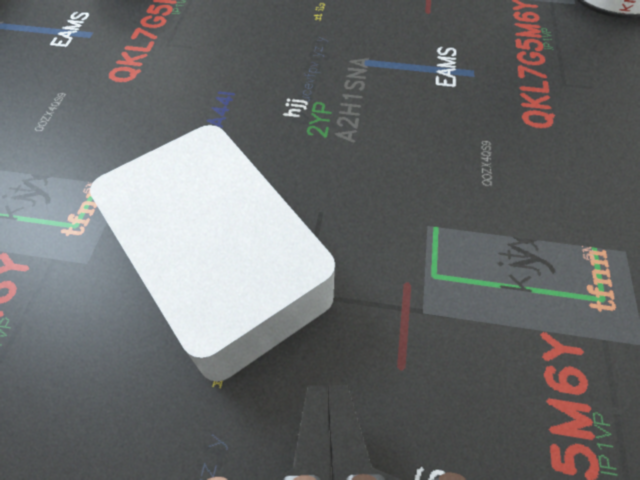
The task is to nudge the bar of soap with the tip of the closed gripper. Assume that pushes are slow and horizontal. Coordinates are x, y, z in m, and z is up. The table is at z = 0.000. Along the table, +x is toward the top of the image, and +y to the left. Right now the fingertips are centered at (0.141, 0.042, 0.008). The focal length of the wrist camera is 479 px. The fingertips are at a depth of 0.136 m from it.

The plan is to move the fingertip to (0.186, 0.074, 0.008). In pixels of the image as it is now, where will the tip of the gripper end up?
(231, 280)

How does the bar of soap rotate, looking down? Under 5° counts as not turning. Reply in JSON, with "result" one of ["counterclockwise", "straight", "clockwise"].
{"result": "straight"}

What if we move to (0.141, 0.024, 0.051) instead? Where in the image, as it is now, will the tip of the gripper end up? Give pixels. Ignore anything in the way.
(414, 378)

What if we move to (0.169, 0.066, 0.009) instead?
(250, 328)
